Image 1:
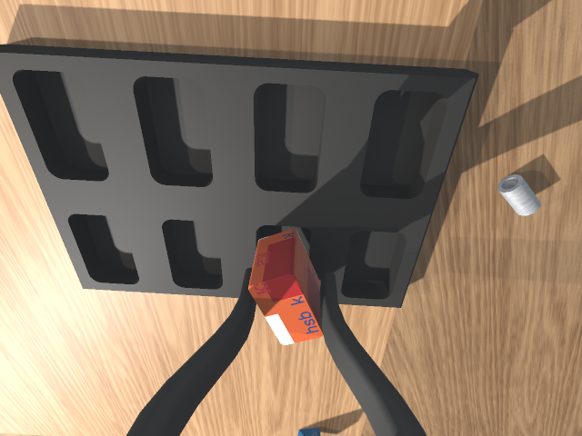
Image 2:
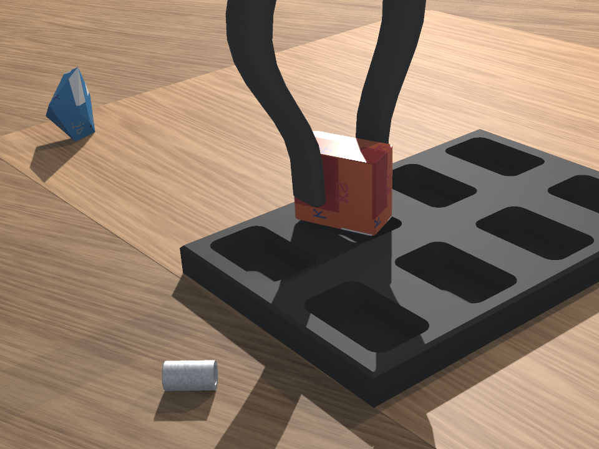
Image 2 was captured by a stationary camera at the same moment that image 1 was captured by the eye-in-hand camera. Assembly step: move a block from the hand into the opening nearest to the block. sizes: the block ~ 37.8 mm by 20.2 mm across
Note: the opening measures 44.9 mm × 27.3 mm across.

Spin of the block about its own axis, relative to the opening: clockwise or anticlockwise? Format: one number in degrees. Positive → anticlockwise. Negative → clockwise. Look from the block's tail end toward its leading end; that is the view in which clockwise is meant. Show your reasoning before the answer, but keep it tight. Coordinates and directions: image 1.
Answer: Across its leading end, its midline runs from (272, 268) to (309, 257)
Matched to the opening, that would run from (270, 261) to (310, 264)
So it's rolled about 24° anticlockwise
So: 24
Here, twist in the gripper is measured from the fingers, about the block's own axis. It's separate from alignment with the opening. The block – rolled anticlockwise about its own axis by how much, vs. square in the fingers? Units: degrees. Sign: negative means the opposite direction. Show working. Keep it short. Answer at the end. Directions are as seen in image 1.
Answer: Across its leading end, its midline runs from (272, 268) to (309, 257)
Square in the fingers, that would run from (270, 261) to (310, 264)
So it's rolled about 24° anticlockwise
So: 24
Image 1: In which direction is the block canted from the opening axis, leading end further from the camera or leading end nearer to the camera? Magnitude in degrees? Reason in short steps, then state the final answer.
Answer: If it were straight, the block would be seen about 41° from end-on
It's seen about 39° from end-on
Its tail end leans 41 - 39 = 2° nearer to the camera, so its leading end points further from the camera
So: 2° further
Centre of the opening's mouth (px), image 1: (282, 262)
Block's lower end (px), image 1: (290, 263)
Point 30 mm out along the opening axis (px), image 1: (278, 307)
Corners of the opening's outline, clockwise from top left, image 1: (255, 224), (313, 227), (306, 295), (256, 292)
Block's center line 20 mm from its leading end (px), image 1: (288, 290)
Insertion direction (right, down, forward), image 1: [0.04, -0.54, 0.84]
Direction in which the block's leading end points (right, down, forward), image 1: [0.04, -0.51, 0.86]
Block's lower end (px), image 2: (343, 217)
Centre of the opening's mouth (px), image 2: (348, 216)
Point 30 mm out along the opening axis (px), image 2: (345, 152)
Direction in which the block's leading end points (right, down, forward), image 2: [0.04, 0.87, 0.49]
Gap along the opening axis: 1.7 mm
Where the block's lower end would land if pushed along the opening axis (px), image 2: (343, 220)
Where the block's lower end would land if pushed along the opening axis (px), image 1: (290, 260)
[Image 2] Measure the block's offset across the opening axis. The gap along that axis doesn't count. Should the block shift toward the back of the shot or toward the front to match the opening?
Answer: Toward the back
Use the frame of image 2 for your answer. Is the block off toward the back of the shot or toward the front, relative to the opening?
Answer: Toward the front
